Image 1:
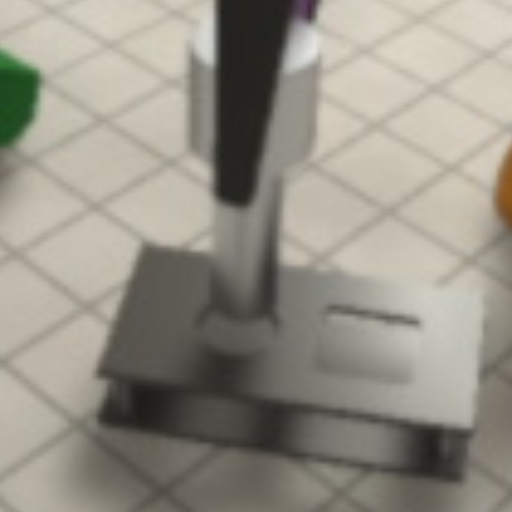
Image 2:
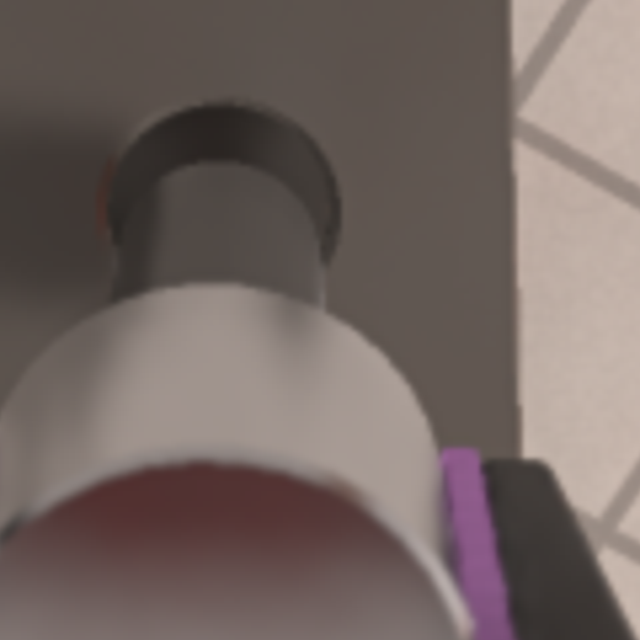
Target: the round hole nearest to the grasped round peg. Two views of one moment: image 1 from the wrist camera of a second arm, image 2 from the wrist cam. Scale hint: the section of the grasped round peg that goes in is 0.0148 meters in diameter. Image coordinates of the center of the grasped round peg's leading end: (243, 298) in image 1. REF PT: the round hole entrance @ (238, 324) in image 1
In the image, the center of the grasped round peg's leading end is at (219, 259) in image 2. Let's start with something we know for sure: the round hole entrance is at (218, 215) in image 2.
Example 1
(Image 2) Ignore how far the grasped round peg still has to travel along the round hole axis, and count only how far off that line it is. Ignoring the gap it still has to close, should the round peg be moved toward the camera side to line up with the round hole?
Yes
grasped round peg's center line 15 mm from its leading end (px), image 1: (246, 245)
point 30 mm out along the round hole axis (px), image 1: (243, 218)
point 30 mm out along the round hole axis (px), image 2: (212, 358)
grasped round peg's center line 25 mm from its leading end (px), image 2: (215, 386)
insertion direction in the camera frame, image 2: [-0.01, -0.24, 0.97]
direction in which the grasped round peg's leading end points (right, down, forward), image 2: [-0.01, -0.24, 0.97]
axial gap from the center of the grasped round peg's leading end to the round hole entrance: 8 mm
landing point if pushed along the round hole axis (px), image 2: (220, 226)
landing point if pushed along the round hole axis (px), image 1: (242, 324)

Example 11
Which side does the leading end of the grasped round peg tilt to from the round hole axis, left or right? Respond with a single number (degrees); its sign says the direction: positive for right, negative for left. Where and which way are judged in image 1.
0
